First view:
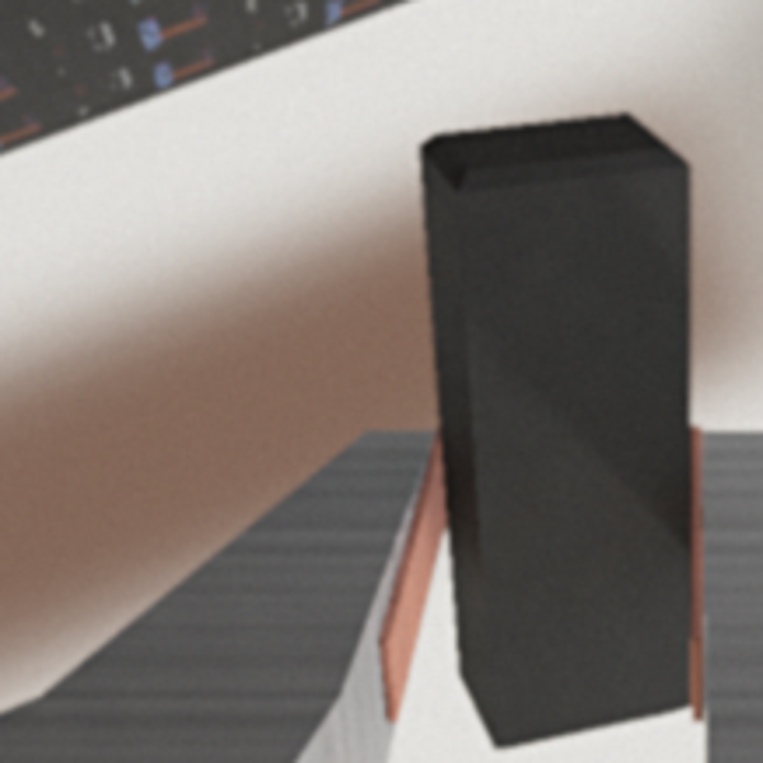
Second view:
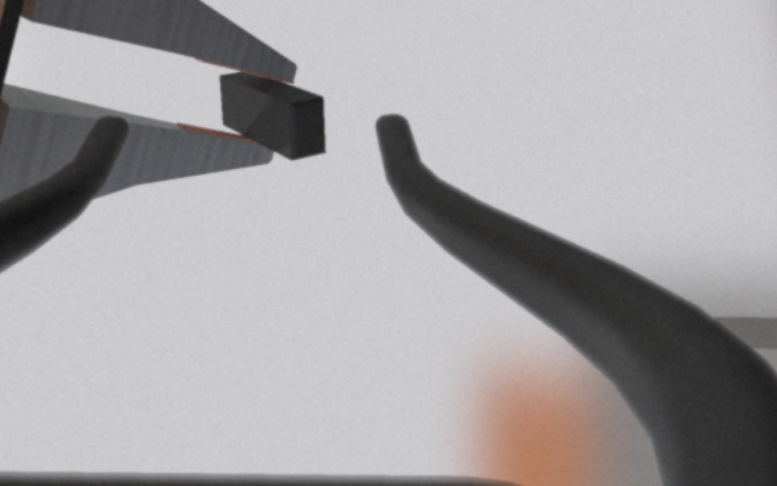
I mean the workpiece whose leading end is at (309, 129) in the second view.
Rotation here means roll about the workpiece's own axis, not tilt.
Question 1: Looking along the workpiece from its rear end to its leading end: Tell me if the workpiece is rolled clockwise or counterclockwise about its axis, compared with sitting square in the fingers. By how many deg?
clockwise, 21°

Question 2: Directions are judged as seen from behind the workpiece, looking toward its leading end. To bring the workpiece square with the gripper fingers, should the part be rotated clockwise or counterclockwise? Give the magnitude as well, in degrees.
counterclockwise, 21°

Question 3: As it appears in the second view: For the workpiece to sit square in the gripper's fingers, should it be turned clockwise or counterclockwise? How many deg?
clockwise, 21°
